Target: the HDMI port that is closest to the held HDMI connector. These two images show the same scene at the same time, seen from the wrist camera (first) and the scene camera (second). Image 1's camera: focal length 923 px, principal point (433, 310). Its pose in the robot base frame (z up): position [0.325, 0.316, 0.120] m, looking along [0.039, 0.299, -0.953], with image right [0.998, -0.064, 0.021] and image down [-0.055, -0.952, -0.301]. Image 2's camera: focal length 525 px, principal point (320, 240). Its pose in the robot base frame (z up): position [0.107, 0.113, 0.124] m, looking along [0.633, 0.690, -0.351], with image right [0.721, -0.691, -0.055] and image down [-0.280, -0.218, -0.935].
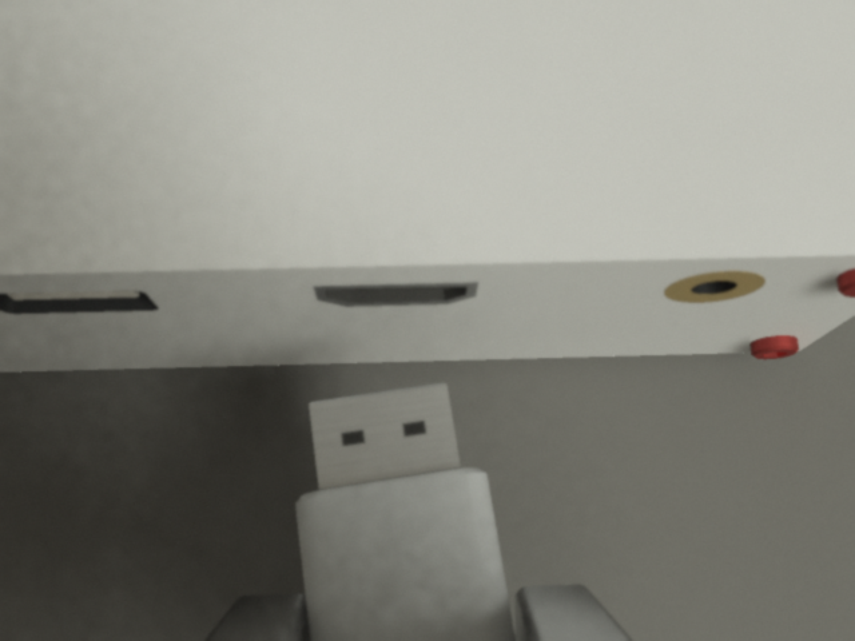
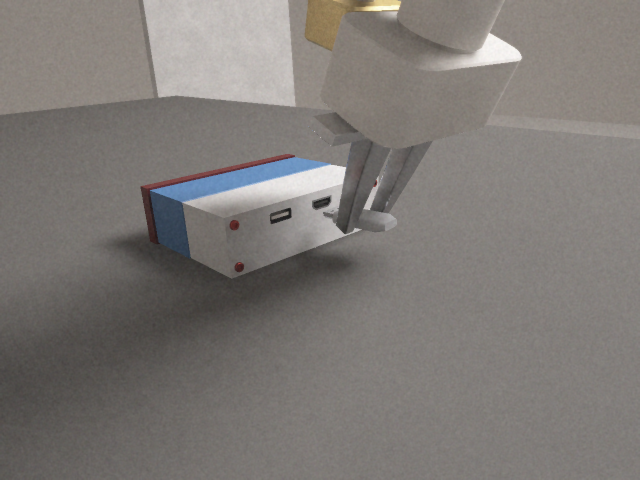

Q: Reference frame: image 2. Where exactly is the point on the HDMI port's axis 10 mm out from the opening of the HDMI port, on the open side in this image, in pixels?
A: (332, 205)

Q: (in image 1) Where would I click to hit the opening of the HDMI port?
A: (396, 294)

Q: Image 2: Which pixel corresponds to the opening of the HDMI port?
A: (321, 203)

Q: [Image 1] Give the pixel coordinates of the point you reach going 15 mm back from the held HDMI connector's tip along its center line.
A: (399, 544)

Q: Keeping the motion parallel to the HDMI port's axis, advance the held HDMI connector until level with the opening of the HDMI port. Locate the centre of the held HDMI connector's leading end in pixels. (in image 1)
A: (377, 306)

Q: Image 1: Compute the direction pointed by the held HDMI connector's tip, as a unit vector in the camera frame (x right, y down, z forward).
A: [-0.16, -0.94, 0.29]

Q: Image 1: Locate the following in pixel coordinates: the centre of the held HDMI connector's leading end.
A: (378, 396)

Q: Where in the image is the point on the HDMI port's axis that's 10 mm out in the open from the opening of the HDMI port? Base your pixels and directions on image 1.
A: (398, 390)

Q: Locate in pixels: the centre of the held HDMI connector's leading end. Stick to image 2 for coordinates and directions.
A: (330, 212)

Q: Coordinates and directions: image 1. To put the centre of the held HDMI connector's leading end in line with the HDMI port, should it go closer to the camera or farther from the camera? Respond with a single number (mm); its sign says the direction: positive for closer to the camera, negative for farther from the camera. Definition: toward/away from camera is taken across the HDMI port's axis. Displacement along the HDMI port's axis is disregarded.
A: 4

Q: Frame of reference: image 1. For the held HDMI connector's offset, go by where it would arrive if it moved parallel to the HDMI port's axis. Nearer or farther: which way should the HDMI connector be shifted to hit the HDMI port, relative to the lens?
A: Nearer

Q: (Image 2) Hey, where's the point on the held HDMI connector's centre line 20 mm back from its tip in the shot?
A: (356, 217)

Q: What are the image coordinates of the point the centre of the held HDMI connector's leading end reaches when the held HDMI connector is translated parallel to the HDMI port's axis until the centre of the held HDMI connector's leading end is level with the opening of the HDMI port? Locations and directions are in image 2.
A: (319, 209)

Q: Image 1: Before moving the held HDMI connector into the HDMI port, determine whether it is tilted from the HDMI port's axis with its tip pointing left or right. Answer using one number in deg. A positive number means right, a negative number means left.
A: -7.1

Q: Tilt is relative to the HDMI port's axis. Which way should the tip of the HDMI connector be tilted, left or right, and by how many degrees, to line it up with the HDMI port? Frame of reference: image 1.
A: Right, 7.1 degrees

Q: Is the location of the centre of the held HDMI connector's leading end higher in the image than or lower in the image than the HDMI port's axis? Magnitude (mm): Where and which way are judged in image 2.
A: 4 mm lower

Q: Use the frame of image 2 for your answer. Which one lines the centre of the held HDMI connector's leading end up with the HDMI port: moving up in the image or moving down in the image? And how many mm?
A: 4 mm up
